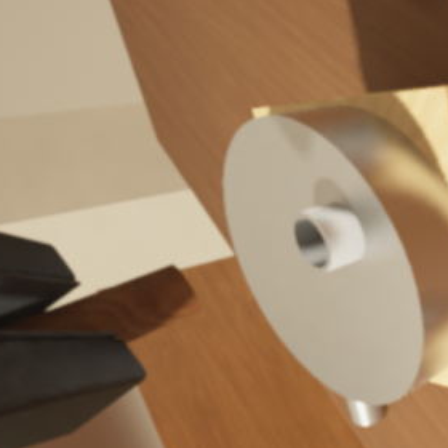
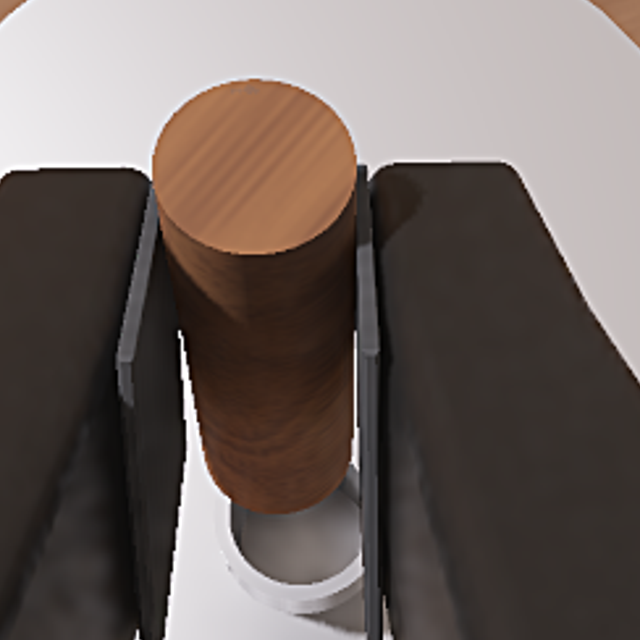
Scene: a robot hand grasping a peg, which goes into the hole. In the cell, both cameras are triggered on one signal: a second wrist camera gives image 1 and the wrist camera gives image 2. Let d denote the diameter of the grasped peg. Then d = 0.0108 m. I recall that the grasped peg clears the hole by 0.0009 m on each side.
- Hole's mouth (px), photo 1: (310, 243)
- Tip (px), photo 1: (186, 288)
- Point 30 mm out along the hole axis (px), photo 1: (180, 285)
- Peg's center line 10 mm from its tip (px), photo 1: (132, 309)
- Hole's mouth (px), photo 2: (301, 513)
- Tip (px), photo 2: (278, 443)
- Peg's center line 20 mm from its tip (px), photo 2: (268, 323)
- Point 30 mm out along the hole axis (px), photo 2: (291, 442)
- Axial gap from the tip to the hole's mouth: 29 mm
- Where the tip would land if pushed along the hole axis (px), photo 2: (290, 512)
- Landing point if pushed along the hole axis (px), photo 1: (312, 246)

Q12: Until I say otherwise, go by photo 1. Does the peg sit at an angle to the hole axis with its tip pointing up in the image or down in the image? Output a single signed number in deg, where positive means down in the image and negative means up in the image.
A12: -4

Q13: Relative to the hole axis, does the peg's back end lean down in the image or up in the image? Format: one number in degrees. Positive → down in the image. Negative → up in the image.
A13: 4

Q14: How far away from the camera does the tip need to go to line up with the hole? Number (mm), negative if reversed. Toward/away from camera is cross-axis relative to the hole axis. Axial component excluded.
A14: 0

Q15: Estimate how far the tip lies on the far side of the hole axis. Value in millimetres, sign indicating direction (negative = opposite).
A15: 0

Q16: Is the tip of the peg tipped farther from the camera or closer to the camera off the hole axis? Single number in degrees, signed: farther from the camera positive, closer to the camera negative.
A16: -9
